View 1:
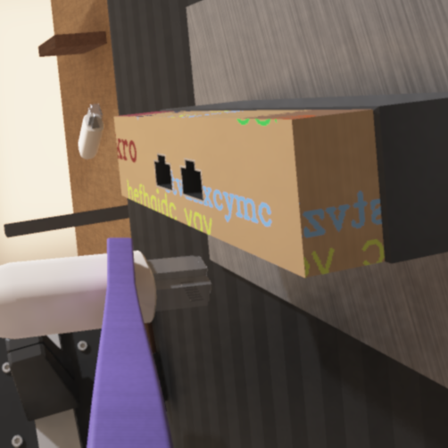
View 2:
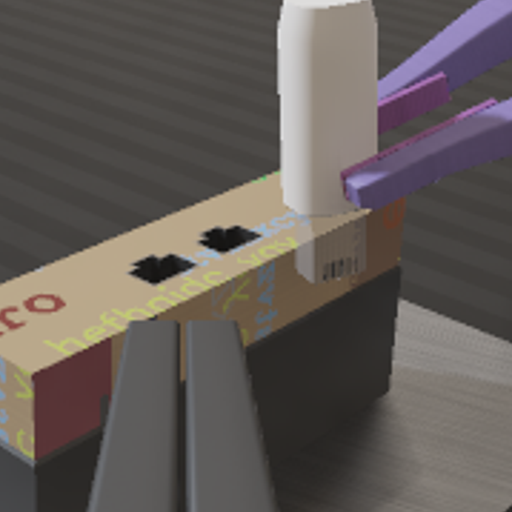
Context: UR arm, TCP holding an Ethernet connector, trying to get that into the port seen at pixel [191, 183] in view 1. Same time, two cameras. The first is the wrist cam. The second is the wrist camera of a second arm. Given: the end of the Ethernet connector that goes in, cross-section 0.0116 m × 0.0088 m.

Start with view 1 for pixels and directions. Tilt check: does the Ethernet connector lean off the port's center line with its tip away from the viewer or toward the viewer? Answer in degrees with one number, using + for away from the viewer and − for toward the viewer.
-1
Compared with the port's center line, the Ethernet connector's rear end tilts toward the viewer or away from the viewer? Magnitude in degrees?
Away, 1°
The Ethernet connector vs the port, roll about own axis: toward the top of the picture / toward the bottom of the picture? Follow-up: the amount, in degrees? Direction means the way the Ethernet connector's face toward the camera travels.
Down, 22°
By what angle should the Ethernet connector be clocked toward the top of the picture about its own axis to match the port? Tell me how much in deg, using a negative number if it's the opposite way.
+22
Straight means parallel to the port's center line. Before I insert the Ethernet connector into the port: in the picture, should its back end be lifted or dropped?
Dropped
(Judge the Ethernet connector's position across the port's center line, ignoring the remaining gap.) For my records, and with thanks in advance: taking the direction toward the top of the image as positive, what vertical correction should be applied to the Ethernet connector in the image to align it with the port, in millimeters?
+24.3 mm
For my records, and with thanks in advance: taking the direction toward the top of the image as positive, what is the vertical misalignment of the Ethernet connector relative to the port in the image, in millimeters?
-24.3 mm
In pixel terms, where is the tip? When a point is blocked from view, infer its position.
(201, 279)
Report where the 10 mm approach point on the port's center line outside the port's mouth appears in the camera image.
(155, 188)
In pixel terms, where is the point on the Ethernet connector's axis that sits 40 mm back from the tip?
(46, 296)
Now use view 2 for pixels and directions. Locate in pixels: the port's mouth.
(229, 239)
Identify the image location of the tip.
(331, 272)
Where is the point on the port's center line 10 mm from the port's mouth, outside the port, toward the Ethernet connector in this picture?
(231, 194)
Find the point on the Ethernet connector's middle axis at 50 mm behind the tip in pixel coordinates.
(327, 20)
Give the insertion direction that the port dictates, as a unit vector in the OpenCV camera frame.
[-0.02, 0.91, 0.41]
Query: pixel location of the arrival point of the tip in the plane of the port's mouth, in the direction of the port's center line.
(331, 275)
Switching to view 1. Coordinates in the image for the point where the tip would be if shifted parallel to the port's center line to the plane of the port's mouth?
(204, 279)
